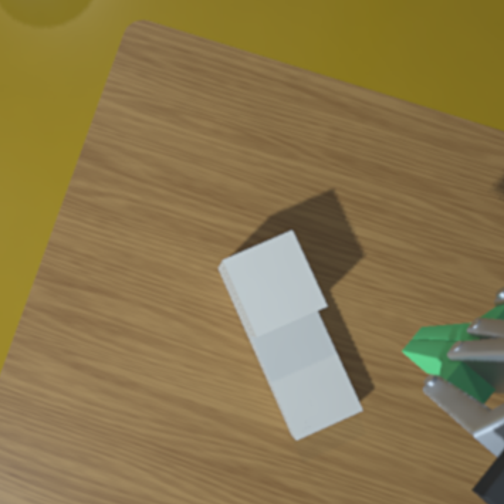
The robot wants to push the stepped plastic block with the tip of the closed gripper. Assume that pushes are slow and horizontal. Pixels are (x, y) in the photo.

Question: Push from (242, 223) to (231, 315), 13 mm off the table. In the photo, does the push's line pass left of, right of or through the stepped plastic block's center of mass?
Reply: Left of it

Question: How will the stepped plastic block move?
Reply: It slides, and turns counterclockwise by about 30° (seen from above).
